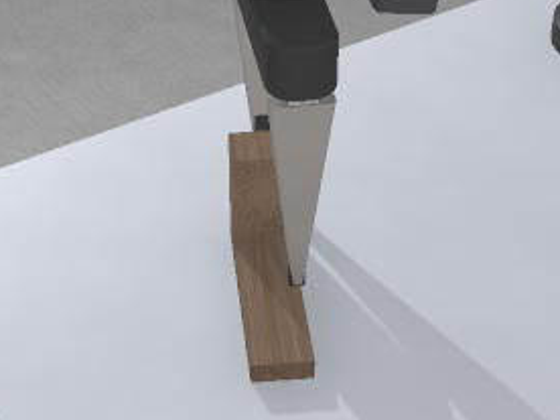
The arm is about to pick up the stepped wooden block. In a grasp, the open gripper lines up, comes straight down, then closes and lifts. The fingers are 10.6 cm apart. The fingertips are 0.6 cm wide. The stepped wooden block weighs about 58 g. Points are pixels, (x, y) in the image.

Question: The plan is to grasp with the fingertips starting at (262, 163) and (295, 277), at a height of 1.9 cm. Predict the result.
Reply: It's held firmly, and lifts cleanly.
